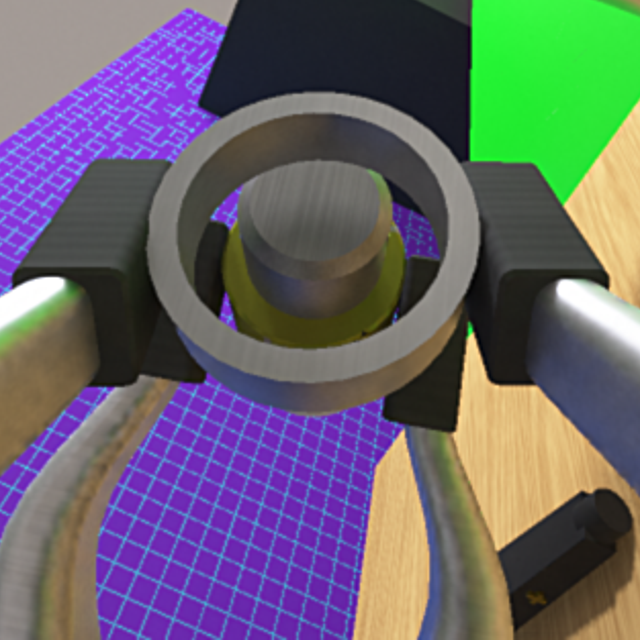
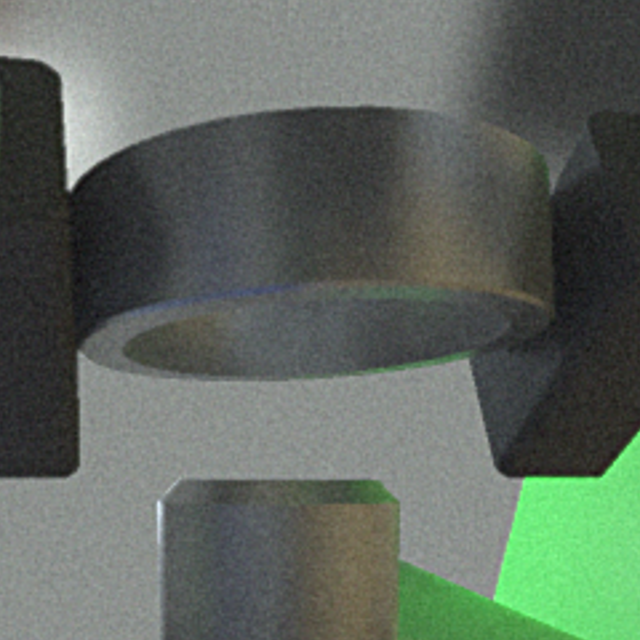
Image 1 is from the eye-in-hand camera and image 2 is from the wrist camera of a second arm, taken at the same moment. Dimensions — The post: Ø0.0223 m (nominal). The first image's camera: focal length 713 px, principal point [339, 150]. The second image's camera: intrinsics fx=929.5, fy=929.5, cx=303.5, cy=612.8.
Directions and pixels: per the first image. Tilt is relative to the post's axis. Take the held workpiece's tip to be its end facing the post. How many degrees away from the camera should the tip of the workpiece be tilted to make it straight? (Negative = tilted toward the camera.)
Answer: 3°
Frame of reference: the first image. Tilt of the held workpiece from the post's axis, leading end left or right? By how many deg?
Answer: 3 degrees right
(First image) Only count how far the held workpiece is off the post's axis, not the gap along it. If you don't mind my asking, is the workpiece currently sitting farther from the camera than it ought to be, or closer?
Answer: closer
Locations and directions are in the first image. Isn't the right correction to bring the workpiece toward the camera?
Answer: No
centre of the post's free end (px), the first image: [315, 201]
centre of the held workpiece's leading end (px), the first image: [317, 260]
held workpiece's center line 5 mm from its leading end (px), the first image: [315, 240]
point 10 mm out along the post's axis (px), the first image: [315, 164]
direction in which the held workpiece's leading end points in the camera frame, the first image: [0.02, 0.59, 0.81]
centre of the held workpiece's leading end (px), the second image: [314, 345]
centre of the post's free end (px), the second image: [278, 479]
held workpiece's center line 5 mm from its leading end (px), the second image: [310, 277]
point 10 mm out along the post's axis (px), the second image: [278, 367]
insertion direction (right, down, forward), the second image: [0.00, 0.99, 0.15]
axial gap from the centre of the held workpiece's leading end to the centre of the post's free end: 10.2 mm
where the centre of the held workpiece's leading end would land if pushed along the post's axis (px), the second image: [314, 479]
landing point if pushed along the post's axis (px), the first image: [316, 292]
